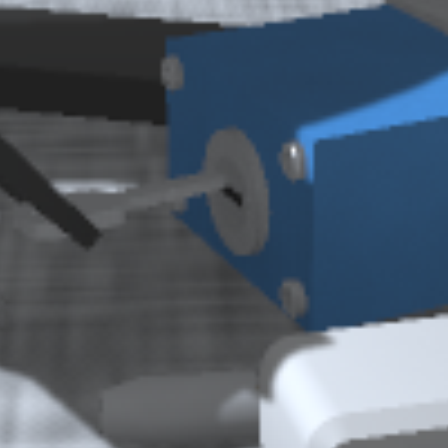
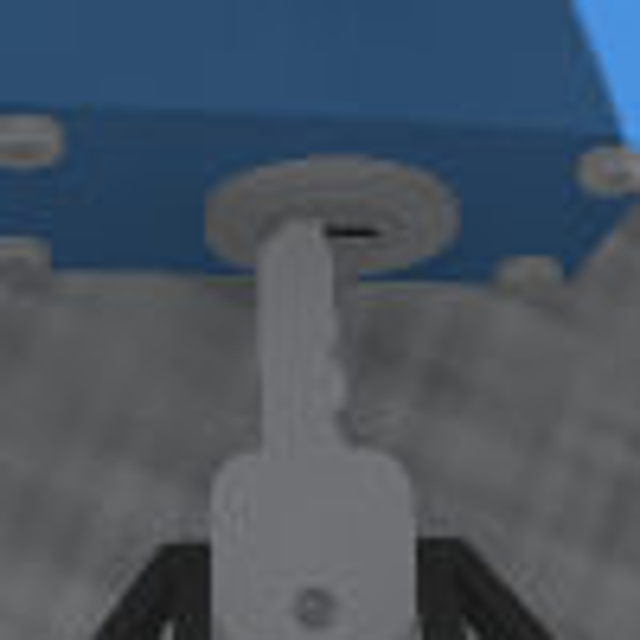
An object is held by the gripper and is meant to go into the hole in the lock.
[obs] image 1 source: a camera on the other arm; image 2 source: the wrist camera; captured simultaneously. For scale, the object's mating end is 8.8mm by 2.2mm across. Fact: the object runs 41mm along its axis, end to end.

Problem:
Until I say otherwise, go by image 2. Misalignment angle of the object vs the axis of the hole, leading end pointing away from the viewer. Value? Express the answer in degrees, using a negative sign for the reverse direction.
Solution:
-1.7
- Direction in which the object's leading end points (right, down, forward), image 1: [0.91, -0.23, 0.34]
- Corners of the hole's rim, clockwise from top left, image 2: [286, 224], [379, 228], [374, 238], [281, 234]
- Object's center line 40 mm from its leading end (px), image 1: [26, 223]
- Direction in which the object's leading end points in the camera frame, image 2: [-0.02, -0.98, 0.18]
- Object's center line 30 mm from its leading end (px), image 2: [312, 533]
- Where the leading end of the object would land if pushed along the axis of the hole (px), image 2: [304, 223]
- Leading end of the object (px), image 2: [304, 224]
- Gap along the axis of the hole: 0.2 mm
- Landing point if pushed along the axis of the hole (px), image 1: [224, 179]
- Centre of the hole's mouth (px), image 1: [231, 193]
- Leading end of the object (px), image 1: [223, 179]
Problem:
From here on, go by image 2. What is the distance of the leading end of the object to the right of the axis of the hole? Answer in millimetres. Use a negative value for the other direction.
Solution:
-2.5
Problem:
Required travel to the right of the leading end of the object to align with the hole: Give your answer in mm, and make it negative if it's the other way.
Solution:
2.5
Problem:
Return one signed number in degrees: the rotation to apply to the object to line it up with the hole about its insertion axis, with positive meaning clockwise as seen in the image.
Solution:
9.5
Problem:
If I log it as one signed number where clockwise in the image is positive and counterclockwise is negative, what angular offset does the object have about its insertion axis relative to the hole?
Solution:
-9.5°
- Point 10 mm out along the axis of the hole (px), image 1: [183, 202]
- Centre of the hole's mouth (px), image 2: [330, 231]
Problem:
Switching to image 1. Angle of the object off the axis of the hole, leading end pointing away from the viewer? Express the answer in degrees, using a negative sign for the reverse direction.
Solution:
-0.8
